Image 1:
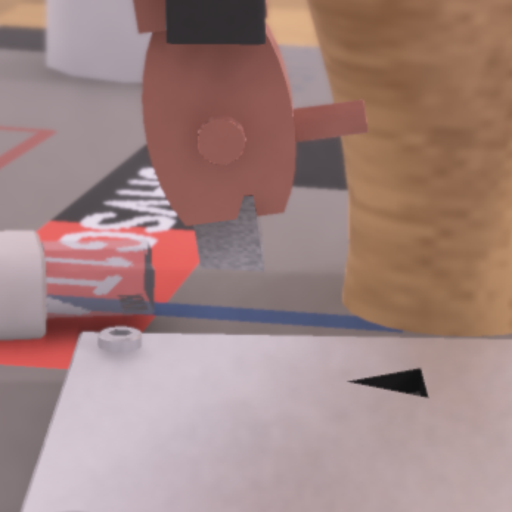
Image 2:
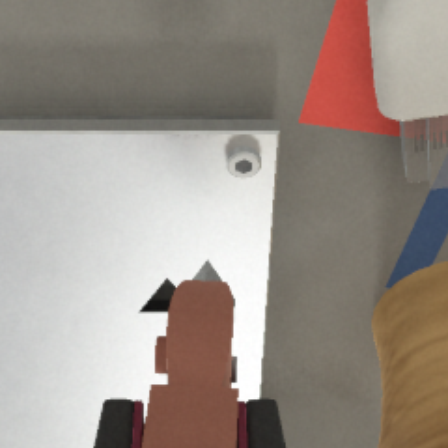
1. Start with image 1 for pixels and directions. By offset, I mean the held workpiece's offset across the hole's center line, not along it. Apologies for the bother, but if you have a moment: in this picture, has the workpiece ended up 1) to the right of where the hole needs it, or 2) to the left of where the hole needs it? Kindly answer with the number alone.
2
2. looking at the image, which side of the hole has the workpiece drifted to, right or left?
left
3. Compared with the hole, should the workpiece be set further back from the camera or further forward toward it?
Further forward
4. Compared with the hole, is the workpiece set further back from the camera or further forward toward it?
Further back
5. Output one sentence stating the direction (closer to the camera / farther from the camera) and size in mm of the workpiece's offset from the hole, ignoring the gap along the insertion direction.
The workpiece is 6.2 mm farther from the camera.
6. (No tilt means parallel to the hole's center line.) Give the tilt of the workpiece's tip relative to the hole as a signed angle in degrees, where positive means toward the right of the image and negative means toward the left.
+10°
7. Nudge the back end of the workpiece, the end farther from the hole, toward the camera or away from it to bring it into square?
Away from it
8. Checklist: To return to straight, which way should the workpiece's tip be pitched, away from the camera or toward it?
The tip should be pitched 4° toward the camera.
